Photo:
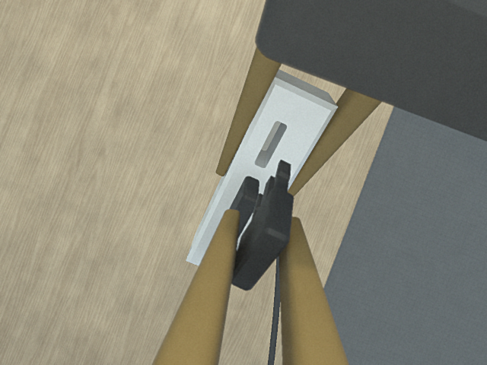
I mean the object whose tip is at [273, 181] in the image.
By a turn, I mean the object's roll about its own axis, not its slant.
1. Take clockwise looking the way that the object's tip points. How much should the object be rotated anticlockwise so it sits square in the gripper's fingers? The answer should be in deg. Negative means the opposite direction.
20

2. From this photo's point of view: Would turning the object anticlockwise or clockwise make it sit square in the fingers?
anticlockwise

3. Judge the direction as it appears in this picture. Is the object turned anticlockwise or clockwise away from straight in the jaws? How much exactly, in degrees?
20 degrees clockwise

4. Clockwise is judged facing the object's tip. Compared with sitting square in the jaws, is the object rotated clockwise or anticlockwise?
anticlockwise
